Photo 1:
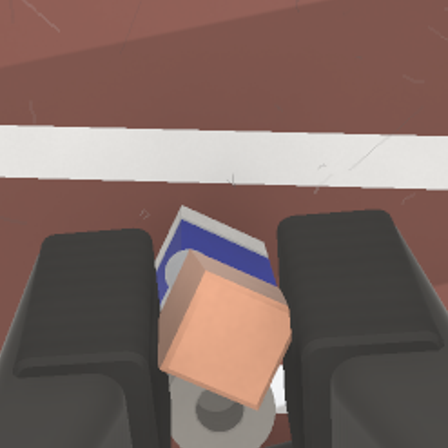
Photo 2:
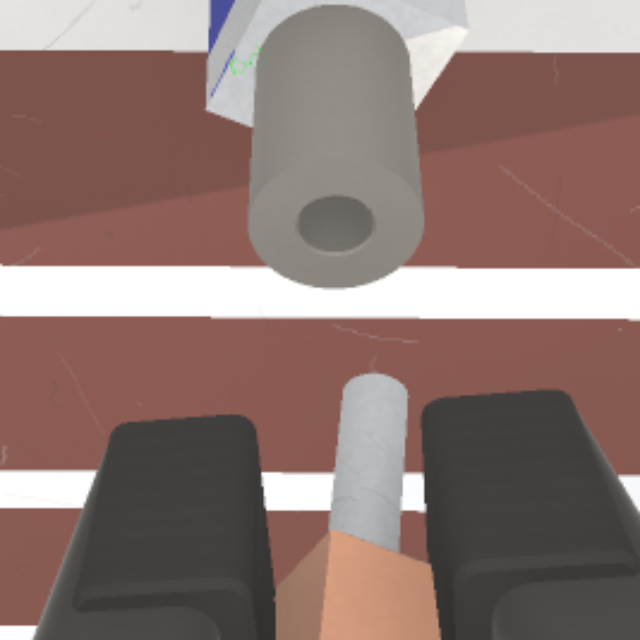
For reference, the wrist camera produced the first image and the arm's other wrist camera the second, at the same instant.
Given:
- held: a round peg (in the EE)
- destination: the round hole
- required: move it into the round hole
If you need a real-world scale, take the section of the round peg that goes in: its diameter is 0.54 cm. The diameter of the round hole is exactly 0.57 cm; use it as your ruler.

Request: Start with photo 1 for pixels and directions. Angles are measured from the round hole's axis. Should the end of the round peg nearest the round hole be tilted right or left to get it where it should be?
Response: right
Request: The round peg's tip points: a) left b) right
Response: a
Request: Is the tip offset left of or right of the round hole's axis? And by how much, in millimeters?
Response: Left, 1 mm
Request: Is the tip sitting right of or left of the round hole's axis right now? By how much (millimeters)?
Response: Left, 1 mm
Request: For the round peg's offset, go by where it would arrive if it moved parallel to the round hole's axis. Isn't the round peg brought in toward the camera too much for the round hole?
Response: Yes
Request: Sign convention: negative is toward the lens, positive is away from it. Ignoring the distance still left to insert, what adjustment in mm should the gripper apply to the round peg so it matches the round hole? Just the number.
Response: 17
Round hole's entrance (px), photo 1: [219, 409]
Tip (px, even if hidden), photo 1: [187, 271]
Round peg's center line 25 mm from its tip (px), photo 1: [224, 330]
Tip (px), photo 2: [375, 388]
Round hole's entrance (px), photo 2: [335, 226]
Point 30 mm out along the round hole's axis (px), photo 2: [341, 568]
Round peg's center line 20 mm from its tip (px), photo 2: [358, 594]
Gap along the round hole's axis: 1 mm
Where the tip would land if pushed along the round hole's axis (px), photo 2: [375, 376]
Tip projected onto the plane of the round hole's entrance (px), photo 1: [187, 269]
